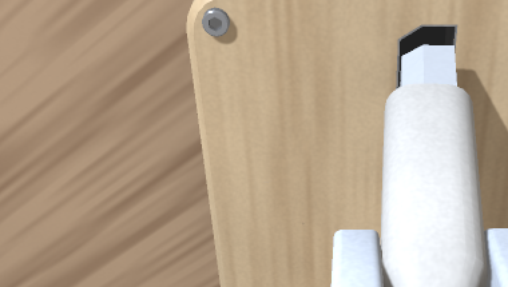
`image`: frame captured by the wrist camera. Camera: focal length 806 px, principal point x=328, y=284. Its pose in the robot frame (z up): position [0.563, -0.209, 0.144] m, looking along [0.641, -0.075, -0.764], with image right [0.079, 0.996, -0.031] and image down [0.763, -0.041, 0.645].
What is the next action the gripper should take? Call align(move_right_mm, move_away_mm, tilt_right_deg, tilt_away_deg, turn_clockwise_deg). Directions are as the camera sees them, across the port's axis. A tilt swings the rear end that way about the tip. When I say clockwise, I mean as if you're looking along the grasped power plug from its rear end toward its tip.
align(0.3, -1.0, 4, -9, 0)

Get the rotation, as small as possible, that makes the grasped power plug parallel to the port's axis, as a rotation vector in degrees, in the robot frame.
[-3, -9, 0]

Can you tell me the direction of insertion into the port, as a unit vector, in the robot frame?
[0.00, 0.00, -1.00]

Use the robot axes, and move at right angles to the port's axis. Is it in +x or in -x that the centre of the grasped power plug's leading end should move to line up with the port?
-x

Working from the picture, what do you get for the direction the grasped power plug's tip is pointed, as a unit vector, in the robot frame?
[-0.16, 0.04, -0.99]

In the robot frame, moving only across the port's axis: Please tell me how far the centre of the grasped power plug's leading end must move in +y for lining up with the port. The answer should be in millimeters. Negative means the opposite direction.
0.2

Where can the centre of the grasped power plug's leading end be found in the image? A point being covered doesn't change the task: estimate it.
x=425, y=81

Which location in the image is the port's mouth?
x=425, y=69

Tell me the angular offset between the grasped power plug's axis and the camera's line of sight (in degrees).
35°

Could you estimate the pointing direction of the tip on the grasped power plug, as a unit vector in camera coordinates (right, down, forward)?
[0.06, -0.76, 0.65]

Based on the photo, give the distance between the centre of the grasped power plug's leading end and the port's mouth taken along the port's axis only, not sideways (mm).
2.5 mm

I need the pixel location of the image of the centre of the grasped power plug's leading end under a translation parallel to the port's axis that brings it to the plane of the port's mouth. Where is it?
x=424, y=75

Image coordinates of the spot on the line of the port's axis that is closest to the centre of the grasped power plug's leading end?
x=426, y=76

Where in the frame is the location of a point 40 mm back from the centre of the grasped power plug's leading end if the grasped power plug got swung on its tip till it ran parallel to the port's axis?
x=443, y=219

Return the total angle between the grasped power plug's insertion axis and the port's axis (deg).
9°
